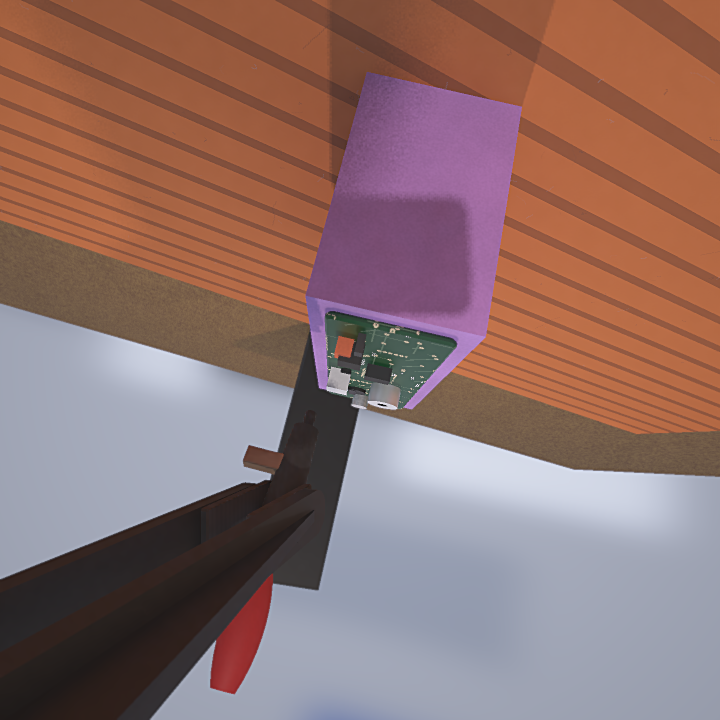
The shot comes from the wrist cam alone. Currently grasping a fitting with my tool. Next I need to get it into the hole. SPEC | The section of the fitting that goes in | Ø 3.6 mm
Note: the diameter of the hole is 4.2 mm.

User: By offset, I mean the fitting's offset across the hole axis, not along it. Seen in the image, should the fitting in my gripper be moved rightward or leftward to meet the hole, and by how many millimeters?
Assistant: Rightward, 24 mm

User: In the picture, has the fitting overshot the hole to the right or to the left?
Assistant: It has overshot to the left.

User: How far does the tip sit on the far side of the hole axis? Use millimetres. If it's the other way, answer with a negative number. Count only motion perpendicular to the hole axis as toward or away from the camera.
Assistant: -22

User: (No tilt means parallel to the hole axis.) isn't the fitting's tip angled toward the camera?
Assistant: no

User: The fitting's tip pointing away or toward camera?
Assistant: away
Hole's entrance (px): [382, 405]
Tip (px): [311, 412]
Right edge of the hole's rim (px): [387, 406]
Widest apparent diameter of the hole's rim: 11 px
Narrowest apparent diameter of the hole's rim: 2 px
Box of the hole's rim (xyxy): [377, 403, 387, 406]
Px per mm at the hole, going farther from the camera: 0.5
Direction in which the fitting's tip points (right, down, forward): [0.21, -0.79, 0.58]
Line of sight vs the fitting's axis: 62 degrees
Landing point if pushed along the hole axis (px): [320, 378]
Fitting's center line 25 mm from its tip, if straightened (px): [292, 489]
